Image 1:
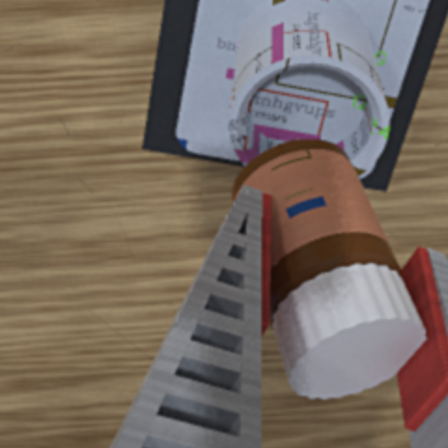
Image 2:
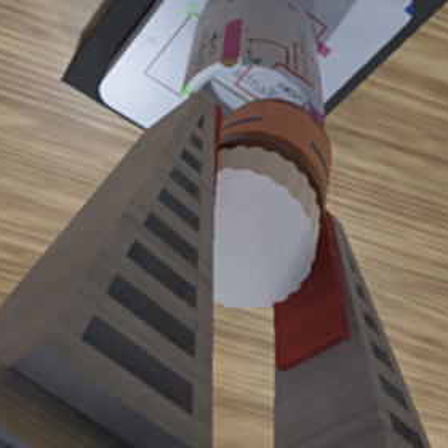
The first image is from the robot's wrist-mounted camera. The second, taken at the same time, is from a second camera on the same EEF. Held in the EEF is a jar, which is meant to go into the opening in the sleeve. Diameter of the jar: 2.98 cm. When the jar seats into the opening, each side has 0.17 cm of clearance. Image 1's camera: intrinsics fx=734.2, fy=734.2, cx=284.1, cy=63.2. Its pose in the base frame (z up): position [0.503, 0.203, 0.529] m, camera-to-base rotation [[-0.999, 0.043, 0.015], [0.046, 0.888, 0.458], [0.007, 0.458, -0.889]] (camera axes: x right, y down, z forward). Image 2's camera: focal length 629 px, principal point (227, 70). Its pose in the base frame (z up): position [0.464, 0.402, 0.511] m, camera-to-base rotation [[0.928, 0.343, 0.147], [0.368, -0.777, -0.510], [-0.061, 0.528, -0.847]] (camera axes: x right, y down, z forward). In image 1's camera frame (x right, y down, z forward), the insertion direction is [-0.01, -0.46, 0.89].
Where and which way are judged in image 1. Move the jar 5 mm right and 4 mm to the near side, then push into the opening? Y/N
No. Tilt the jar's back end 14.9 degrees left and 14.5 degrees to the near side, pivoting on its leading end. Then make that move, and guide it straight in.
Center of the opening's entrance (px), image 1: (309, 127)
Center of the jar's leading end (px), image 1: (290, 177)
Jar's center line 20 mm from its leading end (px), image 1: (315, 244)
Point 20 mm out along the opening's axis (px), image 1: (312, 173)
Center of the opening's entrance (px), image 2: (250, 120)
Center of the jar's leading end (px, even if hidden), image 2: (273, 152)
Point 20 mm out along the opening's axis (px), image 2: (247, 168)
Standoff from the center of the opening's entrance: 16 mm
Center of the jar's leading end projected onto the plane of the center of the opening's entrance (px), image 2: (273, 116)
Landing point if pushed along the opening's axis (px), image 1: (289, 141)
